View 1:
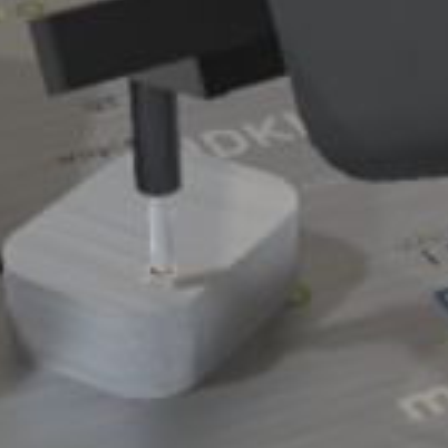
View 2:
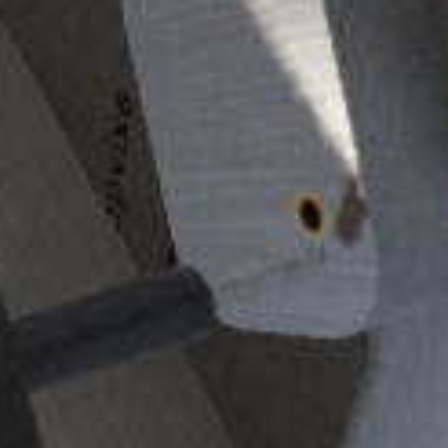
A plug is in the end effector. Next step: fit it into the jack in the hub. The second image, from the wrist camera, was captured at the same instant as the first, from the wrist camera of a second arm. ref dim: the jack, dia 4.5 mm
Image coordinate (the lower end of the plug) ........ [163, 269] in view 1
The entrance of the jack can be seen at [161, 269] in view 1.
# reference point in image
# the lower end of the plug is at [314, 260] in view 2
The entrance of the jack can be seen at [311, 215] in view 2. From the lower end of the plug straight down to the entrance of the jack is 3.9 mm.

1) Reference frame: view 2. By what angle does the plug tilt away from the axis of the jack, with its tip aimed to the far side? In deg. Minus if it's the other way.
0.0
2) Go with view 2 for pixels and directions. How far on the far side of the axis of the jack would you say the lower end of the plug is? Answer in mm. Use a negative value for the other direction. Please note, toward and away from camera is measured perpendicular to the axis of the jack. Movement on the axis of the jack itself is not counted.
-2.8
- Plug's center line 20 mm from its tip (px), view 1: [158, 174]
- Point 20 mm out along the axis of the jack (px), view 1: [156, 176]
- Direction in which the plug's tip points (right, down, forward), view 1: [0.06, 0.87, 0.49]
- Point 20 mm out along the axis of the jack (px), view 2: [179, 256]
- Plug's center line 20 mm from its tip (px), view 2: [179, 305]
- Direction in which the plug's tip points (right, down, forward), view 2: [0.88, -0.22, 0.43]
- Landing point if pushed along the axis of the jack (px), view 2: [339, 252]
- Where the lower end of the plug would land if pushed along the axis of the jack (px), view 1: [164, 286]
